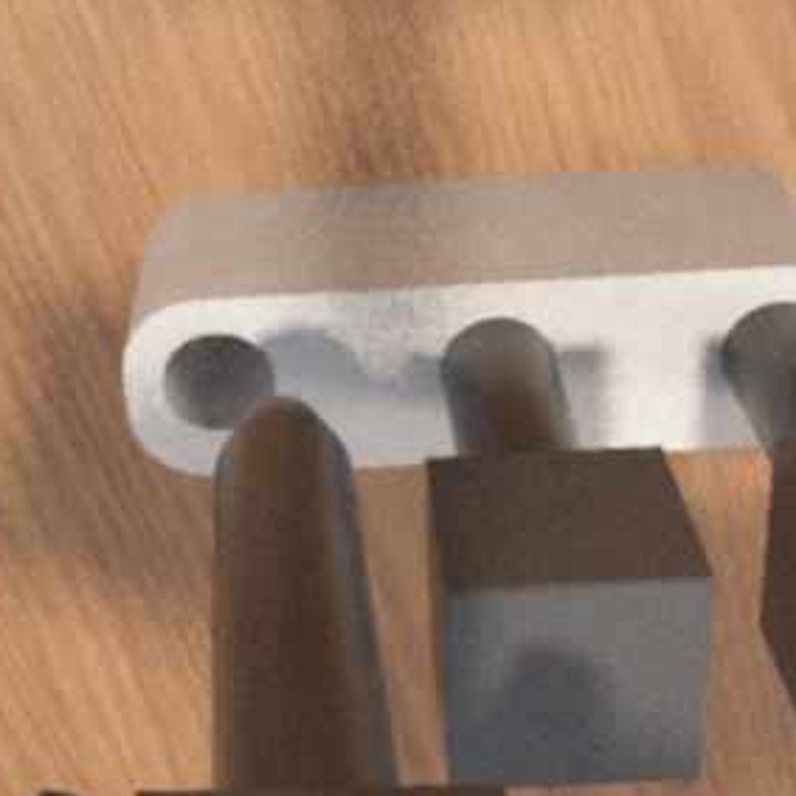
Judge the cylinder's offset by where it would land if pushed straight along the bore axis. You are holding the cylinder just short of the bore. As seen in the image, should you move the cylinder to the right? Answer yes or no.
No

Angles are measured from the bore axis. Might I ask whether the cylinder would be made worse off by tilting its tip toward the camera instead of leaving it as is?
No

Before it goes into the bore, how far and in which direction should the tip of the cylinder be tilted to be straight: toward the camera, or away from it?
3.6° toward the camera

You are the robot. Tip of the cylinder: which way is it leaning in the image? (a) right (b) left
b

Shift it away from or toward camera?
Away
